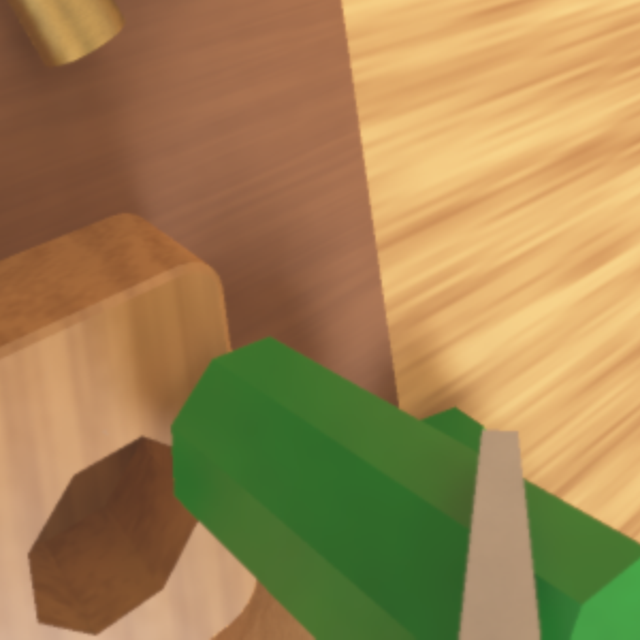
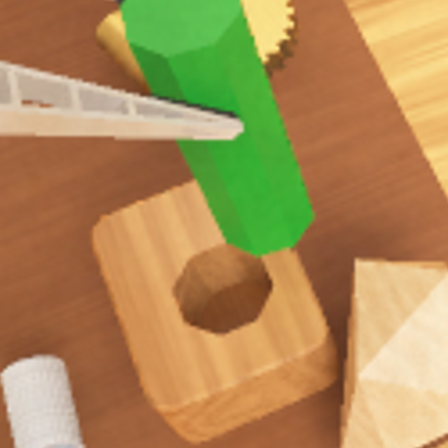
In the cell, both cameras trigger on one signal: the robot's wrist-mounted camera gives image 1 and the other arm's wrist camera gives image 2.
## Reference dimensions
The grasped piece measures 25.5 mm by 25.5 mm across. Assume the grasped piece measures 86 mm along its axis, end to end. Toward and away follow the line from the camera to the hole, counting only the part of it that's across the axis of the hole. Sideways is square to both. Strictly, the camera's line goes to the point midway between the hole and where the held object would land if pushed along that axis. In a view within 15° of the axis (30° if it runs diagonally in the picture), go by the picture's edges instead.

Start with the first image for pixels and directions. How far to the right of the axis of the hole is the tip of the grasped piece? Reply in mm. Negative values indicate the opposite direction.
22
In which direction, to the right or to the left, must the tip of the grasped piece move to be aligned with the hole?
left
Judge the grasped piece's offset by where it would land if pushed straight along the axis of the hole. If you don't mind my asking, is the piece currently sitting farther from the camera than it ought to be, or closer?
closer
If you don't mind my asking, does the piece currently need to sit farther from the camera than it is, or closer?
farther
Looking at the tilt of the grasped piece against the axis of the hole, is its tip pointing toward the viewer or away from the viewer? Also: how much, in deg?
away, 6 deg
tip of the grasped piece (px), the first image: x=246, y=426
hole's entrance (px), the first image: x=119, y=533
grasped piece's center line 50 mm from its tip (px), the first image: x=418, y=556
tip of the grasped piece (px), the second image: x=266, y=214
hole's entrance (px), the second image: x=223, y=288
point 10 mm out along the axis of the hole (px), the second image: x=215, y=274
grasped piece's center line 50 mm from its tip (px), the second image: x=222, y=108
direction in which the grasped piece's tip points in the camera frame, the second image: [0.05, 0.51, 0.86]
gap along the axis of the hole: 10 mm
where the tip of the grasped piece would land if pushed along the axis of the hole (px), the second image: x=272, y=229
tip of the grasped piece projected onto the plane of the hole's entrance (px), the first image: x=220, y=402
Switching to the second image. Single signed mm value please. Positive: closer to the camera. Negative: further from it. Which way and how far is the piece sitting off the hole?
-10
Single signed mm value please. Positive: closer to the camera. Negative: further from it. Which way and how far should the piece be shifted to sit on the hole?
10
